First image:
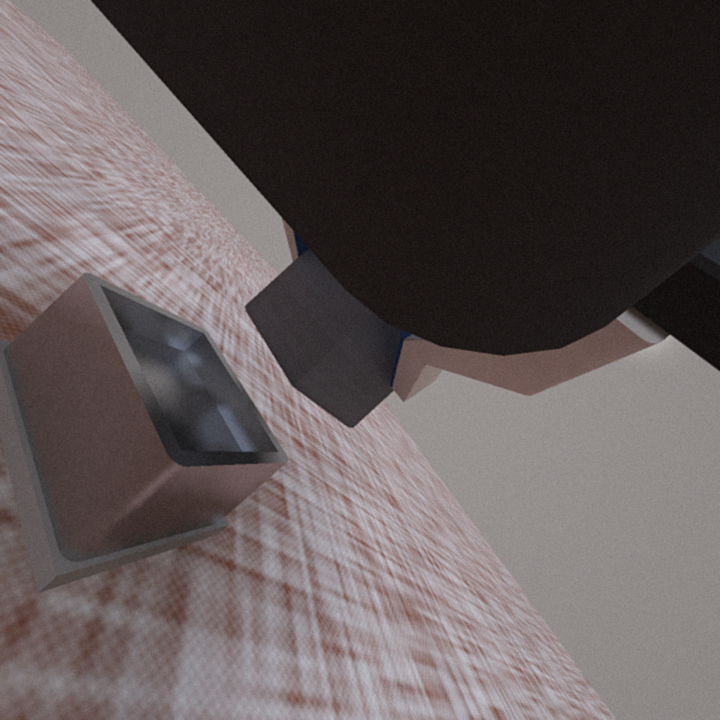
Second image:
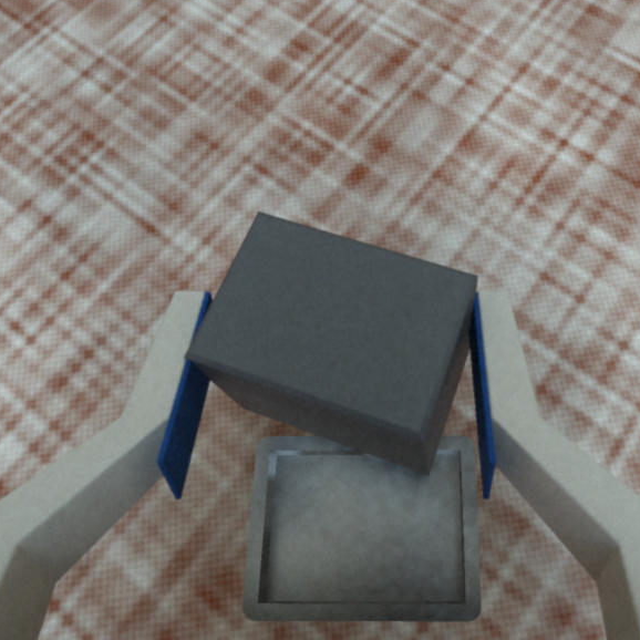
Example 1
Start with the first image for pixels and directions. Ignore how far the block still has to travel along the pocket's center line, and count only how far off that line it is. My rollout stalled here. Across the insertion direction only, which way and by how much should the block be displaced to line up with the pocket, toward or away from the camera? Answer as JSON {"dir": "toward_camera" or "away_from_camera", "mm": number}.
{"dir": "toward_camera", "mm": 23.1}

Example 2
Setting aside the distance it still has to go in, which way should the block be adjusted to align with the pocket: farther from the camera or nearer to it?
Nearer

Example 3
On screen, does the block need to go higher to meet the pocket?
Yes

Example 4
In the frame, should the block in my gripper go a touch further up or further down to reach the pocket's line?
up

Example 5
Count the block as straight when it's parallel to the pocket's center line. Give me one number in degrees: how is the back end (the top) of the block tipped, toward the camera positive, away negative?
-3°

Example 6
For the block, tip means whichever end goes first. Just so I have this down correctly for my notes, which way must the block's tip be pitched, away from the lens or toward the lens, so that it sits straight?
Away
